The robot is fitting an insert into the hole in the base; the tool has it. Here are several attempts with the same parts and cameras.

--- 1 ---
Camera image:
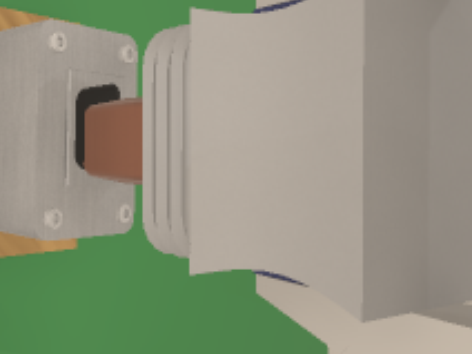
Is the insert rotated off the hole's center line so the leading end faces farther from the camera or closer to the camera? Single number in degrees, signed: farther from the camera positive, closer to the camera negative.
11

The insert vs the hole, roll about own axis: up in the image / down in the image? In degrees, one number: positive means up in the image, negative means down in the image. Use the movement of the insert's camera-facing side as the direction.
-2
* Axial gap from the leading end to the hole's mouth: 1.5 mm

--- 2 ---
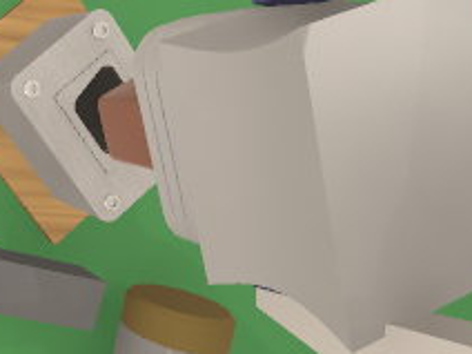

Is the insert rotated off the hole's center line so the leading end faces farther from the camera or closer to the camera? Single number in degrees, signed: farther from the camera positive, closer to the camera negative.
0

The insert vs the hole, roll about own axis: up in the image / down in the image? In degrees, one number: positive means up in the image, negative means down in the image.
22
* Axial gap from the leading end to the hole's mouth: 15.7 mm

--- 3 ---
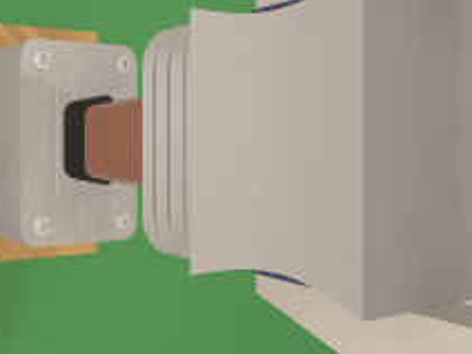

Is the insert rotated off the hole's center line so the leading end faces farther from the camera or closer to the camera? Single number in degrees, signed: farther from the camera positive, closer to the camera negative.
0

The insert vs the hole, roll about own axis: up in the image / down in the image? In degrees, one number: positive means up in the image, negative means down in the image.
0
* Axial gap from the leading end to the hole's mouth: 6.6 mm

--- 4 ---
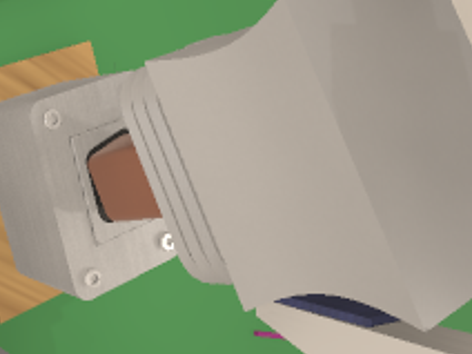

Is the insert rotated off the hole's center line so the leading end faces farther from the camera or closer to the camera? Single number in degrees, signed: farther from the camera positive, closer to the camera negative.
5

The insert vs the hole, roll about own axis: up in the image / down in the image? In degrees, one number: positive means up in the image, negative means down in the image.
0
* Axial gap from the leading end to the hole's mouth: 3.0 mm
